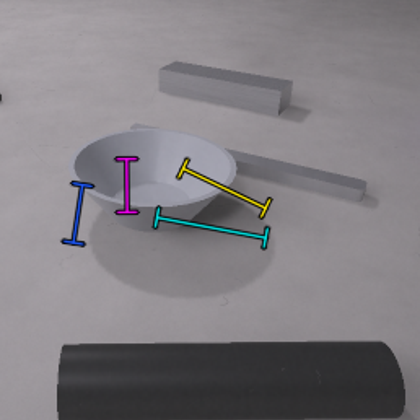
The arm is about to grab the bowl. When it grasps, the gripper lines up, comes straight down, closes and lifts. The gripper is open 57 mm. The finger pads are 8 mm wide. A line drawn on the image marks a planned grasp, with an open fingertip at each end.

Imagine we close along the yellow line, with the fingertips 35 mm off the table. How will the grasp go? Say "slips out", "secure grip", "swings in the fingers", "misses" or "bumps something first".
misses
